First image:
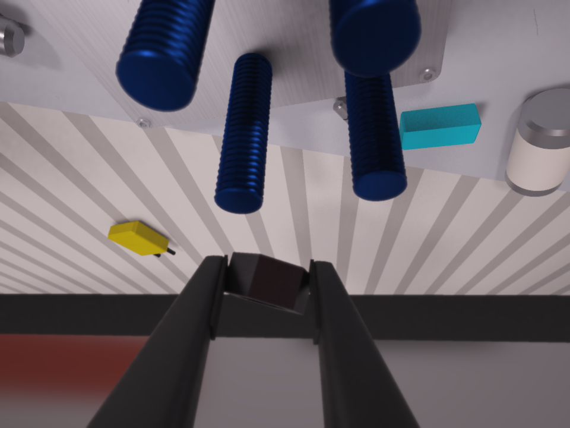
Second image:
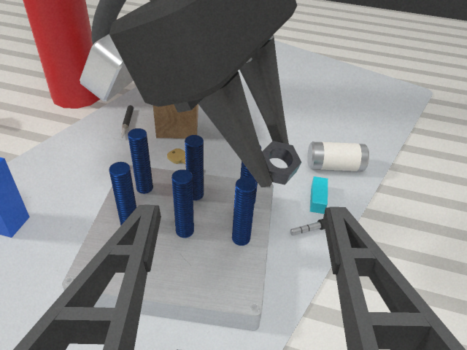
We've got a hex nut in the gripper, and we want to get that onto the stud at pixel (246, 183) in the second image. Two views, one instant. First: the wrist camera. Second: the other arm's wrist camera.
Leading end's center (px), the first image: (274, 264)
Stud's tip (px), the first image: (238, 203)
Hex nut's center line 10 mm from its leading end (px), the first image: (265, 292)
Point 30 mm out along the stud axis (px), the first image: (228, 296)
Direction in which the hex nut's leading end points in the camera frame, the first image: [0.26, -0.92, 0.29]
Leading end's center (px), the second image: (276, 167)
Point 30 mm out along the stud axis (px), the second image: (248, 152)
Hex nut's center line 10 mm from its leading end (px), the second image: (279, 160)
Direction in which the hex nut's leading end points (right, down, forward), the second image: [-0.14, 0.50, 0.85]
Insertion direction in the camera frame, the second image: [-0.04, 0.74, 0.67]
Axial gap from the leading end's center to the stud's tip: 13 mm
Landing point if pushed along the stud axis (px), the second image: (274, 181)
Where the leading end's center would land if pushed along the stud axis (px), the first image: (275, 229)

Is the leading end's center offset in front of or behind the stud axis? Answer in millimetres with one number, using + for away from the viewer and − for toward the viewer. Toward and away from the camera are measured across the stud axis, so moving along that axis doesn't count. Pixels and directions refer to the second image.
7

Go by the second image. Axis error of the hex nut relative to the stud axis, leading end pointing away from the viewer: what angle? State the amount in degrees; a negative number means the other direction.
16

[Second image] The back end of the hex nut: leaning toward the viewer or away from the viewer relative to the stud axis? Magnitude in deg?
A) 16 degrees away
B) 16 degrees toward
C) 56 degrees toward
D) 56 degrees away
B

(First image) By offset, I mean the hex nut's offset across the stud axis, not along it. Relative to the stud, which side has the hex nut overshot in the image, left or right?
Right

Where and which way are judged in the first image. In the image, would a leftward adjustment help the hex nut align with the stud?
Yes
